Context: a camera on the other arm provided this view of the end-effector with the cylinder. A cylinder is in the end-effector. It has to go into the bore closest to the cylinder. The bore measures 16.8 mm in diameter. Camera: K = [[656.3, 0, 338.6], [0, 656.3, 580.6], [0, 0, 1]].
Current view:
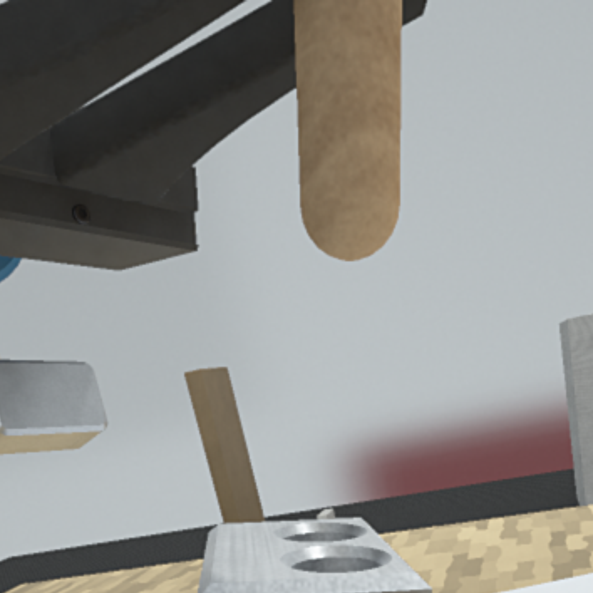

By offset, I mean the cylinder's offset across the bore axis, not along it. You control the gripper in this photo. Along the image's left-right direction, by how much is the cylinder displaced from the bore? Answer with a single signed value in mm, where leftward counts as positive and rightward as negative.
-3.3 mm
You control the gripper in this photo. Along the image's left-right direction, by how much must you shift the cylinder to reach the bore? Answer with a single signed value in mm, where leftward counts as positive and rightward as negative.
+3.3 mm
